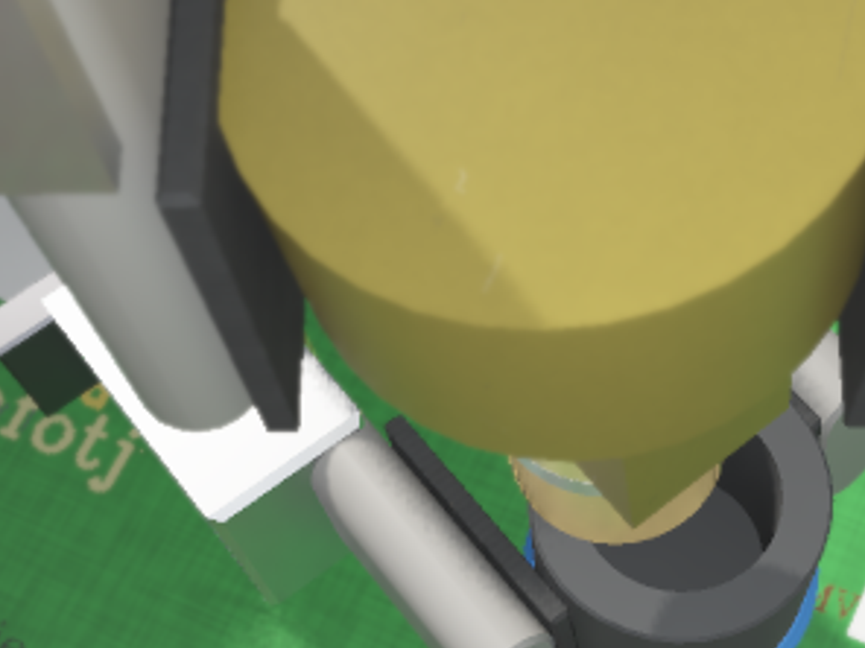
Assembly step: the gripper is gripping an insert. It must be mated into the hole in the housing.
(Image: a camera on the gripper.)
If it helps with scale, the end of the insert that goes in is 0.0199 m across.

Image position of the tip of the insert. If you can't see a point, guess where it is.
[617, 446]

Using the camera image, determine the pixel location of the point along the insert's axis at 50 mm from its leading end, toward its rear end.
[570, 128]

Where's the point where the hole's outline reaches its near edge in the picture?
[673, 591]

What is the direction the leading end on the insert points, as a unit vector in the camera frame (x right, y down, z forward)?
[0.08, 0.28, 0.96]

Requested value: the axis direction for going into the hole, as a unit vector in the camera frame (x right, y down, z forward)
[0.01, 0.28, 0.96]

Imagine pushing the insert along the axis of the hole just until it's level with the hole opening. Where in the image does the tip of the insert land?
[616, 488]

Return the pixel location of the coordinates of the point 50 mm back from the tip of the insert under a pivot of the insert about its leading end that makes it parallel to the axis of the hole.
[625, 125]

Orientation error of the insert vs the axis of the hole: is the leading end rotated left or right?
Right

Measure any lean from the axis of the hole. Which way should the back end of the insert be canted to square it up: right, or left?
It should be canted right.

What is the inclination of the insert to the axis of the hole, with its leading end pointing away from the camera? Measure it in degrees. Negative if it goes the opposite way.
0
